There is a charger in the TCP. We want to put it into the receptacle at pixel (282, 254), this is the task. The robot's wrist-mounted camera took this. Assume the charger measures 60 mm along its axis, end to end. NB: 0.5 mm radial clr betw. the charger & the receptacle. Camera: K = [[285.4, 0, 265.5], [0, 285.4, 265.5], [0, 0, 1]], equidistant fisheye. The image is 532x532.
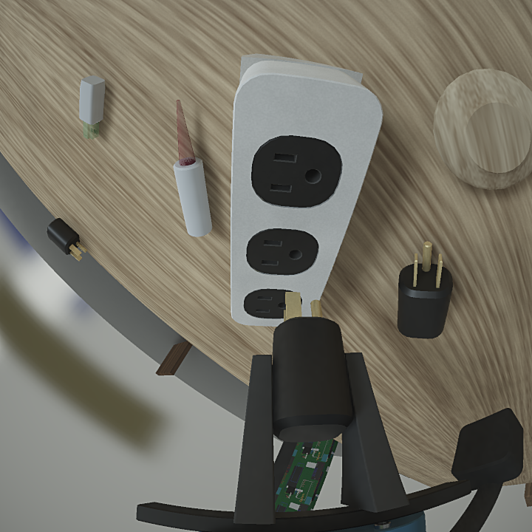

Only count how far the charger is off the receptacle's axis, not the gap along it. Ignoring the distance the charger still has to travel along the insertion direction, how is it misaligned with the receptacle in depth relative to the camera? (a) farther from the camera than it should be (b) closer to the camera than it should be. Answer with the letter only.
a

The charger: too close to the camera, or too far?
Too far

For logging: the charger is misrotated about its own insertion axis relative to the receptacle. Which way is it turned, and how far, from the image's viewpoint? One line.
counterclockwise 4 degrees

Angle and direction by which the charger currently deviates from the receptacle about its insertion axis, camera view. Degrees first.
4° counterclockwise

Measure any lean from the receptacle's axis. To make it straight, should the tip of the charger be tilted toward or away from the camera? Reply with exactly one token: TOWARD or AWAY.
TOWARD

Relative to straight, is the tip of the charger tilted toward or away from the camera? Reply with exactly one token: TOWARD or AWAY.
AWAY

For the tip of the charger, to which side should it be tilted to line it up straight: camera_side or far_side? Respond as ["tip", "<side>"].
["tip", "camera_side"]

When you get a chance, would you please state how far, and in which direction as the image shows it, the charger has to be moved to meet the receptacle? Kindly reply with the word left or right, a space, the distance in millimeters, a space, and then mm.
left 7 mm

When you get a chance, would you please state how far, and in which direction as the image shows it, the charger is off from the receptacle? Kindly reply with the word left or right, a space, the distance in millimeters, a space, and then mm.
right 7 mm

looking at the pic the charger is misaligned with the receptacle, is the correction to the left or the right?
to the left
